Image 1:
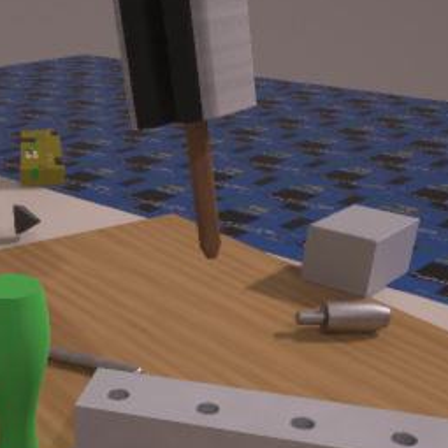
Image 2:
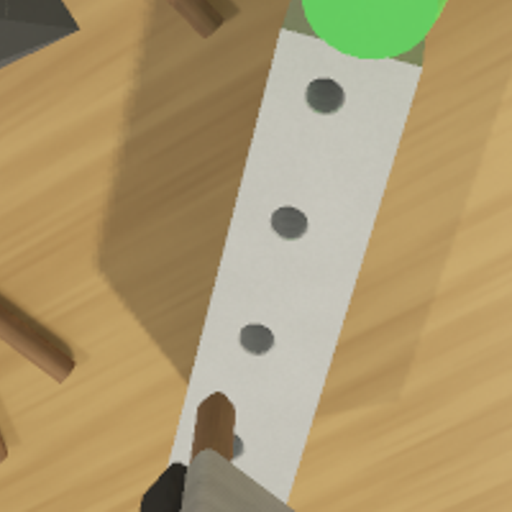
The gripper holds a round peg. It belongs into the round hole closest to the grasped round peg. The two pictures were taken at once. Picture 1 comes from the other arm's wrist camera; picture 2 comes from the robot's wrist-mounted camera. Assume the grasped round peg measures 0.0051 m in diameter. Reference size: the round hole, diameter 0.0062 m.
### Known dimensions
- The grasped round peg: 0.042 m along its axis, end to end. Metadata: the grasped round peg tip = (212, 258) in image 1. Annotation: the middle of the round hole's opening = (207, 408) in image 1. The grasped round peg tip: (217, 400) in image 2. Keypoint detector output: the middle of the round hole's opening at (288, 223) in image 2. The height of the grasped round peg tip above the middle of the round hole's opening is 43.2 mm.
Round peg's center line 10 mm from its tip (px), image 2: (212, 446)
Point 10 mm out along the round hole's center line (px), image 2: (279, 261)
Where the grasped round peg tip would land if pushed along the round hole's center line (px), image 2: (270, 208)
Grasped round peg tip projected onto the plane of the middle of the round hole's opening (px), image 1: (197, 413)

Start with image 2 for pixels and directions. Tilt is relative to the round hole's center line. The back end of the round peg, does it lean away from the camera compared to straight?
No

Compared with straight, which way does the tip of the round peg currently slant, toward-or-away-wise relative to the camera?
Away from the camera

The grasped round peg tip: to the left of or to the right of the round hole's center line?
Left

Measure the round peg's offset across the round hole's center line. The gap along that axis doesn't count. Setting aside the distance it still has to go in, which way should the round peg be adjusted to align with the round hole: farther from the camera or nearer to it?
Farther

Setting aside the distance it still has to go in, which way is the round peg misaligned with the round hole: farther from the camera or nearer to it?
Nearer

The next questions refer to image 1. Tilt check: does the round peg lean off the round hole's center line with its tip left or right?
Right

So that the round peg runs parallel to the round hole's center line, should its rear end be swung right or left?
Right

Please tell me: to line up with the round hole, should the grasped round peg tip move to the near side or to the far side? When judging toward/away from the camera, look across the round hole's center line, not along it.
Far side

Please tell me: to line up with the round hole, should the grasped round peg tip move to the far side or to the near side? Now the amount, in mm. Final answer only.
Far side, 3.2 mm
